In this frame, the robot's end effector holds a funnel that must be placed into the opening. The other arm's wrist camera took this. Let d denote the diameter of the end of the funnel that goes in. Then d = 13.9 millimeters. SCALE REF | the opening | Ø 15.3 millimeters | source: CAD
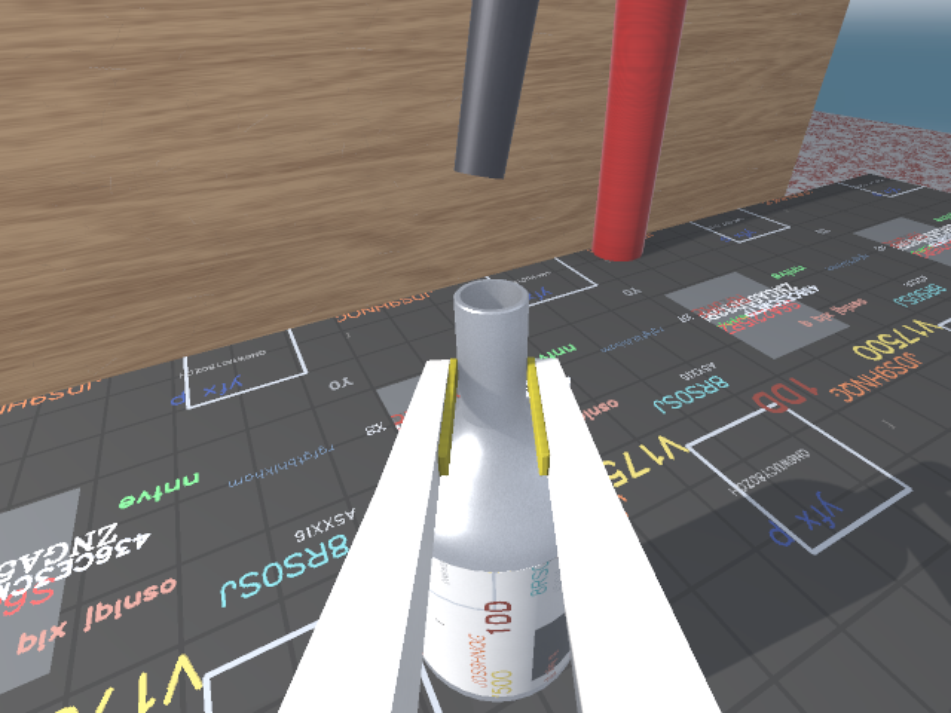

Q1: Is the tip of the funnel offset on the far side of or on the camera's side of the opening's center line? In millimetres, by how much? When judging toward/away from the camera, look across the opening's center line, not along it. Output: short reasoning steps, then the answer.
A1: Leading end at (478, 174), opening at (491, 294)
Gap along the axis ≈ 27.6 mm
Pushed straight in, it lands at (481, 288)
Its miss has a component of 6.4 px away from the camera
Scale that way ≈ 1.82 px/mm
Offset = 6.4 / 1.82 = 3.5 mm
So: far side, 3.5 mm
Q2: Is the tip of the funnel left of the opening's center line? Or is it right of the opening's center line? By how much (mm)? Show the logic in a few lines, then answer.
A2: Leading end at (478, 174), opening at (491, 294)
Gap along the axis ≈ 27.6 mm
Pushed straight in, it lands at (481, 288)
Its miss has a component of 9.2 px left
Scale that way ≈ 4.04 px/mm
Offset = 9.2 / 4.04 = 2.3 mm
So: left, 2.3 mm
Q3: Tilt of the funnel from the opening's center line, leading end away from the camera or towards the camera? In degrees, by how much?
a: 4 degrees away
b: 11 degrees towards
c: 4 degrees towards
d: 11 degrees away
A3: b
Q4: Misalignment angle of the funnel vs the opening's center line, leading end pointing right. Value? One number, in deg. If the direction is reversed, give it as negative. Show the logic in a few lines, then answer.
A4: Leading end at (478, 174)
30 mm back along its center line: (503, 14)
If it were straight, that would be at (474, 8)
The difference has a component of 29.0 px right
At about 5.23 px/mm, that's 29.0 / 5.23 = 5.5 mm
Its rear end leans asin(5.5 / 30) = 11° that way, so its leading end points left
So: -11
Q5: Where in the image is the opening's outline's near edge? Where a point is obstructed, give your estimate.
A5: (491, 309)
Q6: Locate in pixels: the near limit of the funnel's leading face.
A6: (479, 176)
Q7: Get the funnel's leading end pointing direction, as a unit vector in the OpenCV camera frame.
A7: [-0.16, 0.91, 0.39]
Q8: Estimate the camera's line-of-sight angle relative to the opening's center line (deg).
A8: 63 degrees
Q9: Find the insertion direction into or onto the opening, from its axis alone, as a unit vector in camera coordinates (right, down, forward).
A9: [0.03, 0.83, 0.56]
